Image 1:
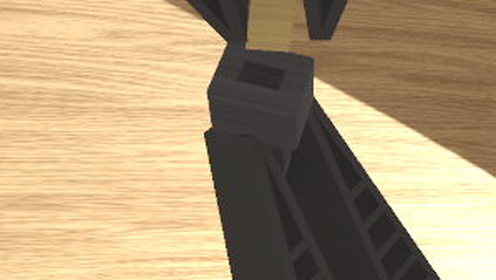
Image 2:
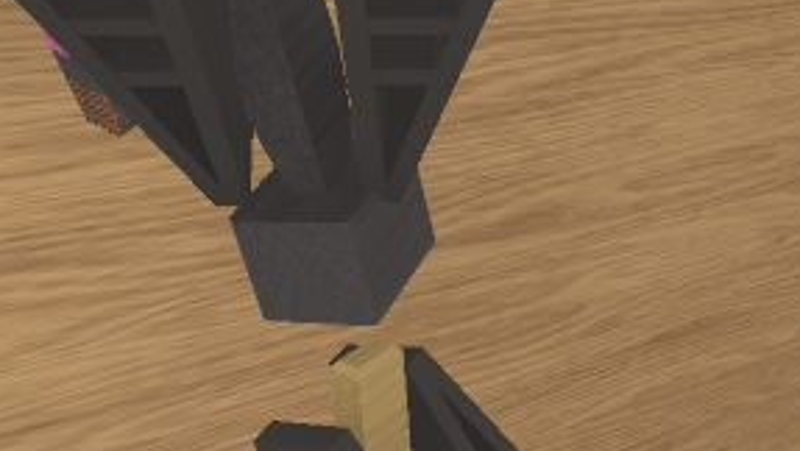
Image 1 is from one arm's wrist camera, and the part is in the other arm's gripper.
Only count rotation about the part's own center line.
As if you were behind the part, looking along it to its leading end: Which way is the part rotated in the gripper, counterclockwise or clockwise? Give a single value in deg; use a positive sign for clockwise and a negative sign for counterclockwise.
22
